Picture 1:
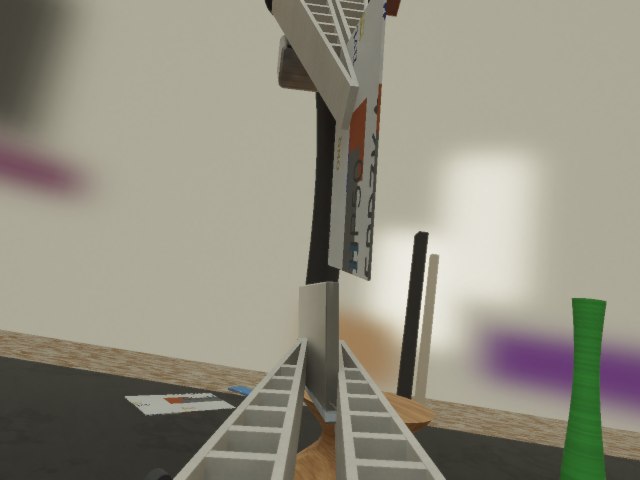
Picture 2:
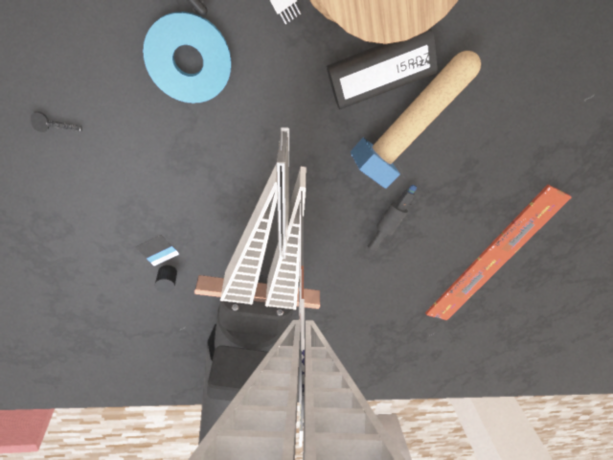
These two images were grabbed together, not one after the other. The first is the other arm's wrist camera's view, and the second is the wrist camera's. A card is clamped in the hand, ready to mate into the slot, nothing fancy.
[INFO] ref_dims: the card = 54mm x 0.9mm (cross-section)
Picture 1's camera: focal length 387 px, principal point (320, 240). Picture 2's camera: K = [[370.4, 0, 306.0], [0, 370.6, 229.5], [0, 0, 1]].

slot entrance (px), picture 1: (315, 284)
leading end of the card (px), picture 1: (345, 271)
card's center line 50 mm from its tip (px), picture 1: (353, 127)
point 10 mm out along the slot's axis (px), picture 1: (315, 256)
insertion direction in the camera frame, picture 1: [-0.01, 0.99, -0.14]
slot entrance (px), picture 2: (281, 215)
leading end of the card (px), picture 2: (300, 232)
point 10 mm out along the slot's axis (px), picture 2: (280, 227)
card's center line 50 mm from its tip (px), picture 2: (301, 325)
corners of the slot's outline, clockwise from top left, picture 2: (279, 167), (282, 167), (283, 255), (281, 255)
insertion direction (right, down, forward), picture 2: [0.00, -0.61, 0.79]
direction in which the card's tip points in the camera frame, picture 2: [-0.01, -0.73, 0.68]
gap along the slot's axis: 4 mm
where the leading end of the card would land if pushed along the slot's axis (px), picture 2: (300, 227)
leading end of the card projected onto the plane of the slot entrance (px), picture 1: (345, 284)

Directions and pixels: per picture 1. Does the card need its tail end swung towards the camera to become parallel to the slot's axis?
no

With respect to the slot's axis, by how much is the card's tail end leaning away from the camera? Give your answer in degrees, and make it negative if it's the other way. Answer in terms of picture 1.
-9

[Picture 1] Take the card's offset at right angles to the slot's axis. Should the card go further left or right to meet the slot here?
left

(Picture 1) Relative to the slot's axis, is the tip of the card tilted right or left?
left

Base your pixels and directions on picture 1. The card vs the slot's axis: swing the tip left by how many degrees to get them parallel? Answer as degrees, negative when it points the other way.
-3

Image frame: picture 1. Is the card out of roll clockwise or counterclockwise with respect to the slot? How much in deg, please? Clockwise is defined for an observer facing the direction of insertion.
0°

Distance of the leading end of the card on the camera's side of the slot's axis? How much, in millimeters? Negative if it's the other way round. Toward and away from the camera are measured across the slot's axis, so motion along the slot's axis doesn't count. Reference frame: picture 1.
5

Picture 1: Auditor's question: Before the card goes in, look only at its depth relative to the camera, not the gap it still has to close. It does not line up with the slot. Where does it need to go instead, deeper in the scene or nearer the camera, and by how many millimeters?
Deeper in the scene, 5 mm

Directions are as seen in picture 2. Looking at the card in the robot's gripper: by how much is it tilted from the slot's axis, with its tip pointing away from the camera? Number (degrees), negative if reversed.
-9

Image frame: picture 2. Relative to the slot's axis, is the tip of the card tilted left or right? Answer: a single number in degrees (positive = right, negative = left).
-2

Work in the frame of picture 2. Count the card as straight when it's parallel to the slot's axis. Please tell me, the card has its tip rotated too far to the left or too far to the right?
Too far to the left.
